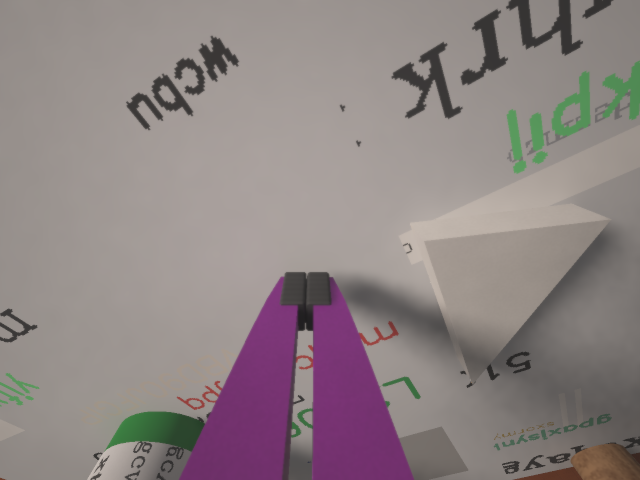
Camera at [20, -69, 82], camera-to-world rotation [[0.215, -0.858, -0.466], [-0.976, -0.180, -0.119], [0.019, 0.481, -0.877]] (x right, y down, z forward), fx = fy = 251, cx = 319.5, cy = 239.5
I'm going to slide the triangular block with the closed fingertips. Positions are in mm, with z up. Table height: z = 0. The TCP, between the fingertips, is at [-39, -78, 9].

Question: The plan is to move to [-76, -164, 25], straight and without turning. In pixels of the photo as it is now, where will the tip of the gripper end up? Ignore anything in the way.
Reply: [488, 409]

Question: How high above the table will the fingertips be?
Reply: 25 mm

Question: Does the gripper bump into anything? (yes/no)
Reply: no
